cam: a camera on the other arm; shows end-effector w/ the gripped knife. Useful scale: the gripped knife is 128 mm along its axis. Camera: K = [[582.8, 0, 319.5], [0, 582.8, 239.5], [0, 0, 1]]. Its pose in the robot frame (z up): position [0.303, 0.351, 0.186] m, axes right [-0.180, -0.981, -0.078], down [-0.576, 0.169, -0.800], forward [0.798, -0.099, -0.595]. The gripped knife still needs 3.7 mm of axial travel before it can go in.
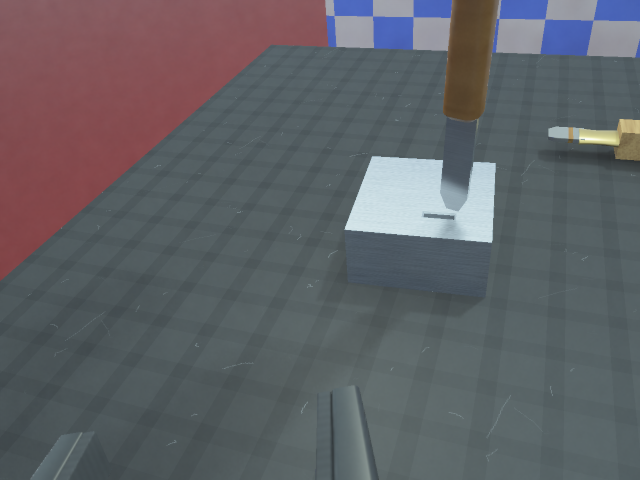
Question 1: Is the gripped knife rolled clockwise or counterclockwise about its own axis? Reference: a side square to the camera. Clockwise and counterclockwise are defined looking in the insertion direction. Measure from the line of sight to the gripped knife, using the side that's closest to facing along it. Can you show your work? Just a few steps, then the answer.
Across its tip, its midline runs from (446, 207) to (458, 211)
Square to the camera, that would run from (446, 208) to (459, 209)
So it's rolled about 17° clockwise
Answer: clockwise
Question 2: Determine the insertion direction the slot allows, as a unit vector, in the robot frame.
[0.00, 0.00, -1.00]
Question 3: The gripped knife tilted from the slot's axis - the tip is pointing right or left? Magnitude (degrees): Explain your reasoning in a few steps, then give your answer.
Tip at (452, 209)
50 mm back along its center line: (463, 109)
If it were straight, that would be at (459, 105)
The difference has a component of 3.9 px right
At about 2.57 px/mm, that's 3.9 / 2.57 = 1.5 mm
Its rear end leans asin(1.5 / 50) = 2° that way, so its tip points left
Answer: left, 2°
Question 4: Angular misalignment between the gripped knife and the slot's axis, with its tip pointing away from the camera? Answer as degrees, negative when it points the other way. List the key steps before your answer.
If it were straight, the gripped knife would be seen about 56° from end-on
It's seen about 53° from end-on
Its rear end leans 56 - 53 = 3° toward the camera, so its tip points away from the camera
Answer: +3
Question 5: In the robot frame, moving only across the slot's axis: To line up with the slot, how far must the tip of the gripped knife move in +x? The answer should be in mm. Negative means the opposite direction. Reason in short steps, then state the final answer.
Move right ≈ -5.9 mm, along [-0.38, -0.93, 0.00]
Move away from the camera ≈ 0.0 mm, along [0.93, -0.38, 0.00]
x: -5.9 × -0.38 + 0.0 × 0.93 = 2.2 mm
Answer: +2.2
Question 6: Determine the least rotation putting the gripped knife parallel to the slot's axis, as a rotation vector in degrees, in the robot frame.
[0, 4, 0]
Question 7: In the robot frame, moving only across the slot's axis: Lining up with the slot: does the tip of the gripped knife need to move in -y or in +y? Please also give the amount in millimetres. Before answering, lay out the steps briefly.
Move right ≈ -5.9 mm, along [-0.38, -0.93, 0.00]
Move away from the camera ≈ 0.0 mm, along [0.93, -0.38, 0.00]
y: -5.9 × -0.93 + 0.0 × -0.38 = 5.5 mm
Answer: +y, 5.5 mm
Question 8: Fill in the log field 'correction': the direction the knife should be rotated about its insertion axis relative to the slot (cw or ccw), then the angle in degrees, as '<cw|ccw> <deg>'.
ccw 17
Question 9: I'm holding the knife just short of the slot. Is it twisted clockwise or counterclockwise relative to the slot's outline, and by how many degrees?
Clockwise, 17 degrees.
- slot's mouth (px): (439, 215)
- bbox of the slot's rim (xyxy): [423, 211, 454, 218]
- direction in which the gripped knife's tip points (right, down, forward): [0.06, 0.76, 0.65]
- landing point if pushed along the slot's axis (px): (452, 215)
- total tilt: 4°
